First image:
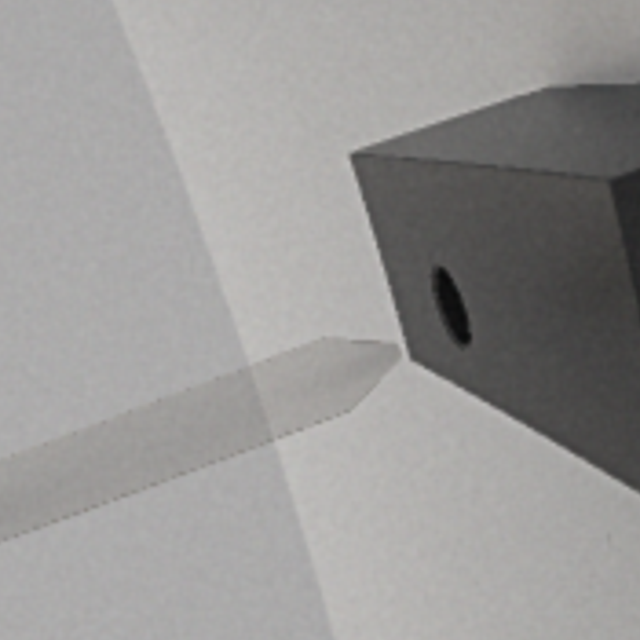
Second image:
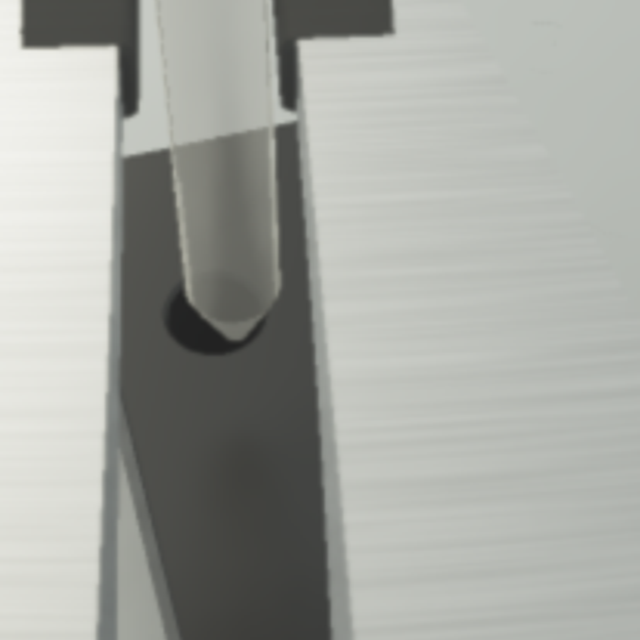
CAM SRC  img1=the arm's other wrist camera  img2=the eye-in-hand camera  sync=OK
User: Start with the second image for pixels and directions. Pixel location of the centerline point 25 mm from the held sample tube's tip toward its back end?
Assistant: (226, 202)

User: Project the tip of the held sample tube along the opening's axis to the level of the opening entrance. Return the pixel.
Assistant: (238, 389)

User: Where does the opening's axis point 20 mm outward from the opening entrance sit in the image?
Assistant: (209, 219)

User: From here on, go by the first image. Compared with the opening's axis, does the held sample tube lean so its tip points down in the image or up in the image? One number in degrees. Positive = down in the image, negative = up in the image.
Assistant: -1

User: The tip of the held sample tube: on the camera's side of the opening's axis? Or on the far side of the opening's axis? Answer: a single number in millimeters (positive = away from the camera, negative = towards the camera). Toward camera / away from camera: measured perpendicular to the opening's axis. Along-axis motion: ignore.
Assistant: -12.0

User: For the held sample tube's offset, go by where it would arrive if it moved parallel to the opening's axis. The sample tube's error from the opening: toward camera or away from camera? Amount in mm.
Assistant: Toward camera, 12.0 mm.

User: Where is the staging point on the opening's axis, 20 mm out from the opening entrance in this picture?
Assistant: (330, 350)

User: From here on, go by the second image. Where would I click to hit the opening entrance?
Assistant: (214, 312)

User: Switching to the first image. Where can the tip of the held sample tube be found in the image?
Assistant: (398, 350)

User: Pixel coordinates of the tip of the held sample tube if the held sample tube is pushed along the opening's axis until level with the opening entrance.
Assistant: (482, 320)

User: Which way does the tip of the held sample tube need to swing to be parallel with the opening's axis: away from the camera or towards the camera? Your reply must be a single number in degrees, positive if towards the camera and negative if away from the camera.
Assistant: 0

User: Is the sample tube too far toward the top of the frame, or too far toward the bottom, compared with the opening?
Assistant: Too far toward the bottom

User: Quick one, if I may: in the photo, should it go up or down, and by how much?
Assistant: Up, 3.3 mm

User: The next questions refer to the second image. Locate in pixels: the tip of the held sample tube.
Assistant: (235, 331)

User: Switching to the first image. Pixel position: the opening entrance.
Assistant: (450, 307)

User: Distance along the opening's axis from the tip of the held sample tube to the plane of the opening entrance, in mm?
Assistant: 13.3 mm

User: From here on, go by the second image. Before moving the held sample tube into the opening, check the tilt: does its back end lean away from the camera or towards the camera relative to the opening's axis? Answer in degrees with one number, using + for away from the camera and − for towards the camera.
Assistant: 0
